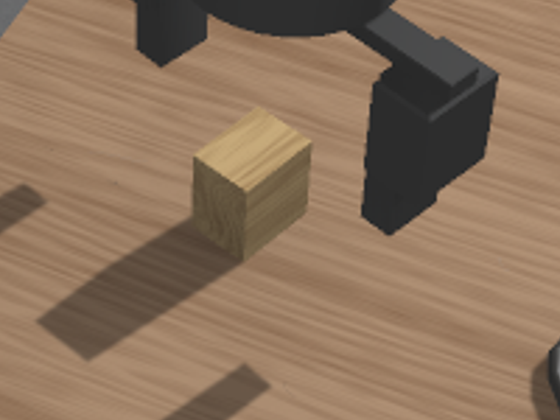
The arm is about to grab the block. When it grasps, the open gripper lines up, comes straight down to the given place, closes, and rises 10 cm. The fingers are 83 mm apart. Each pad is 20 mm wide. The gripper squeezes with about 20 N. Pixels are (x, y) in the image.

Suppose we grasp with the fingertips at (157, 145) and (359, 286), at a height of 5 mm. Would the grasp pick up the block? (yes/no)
yes
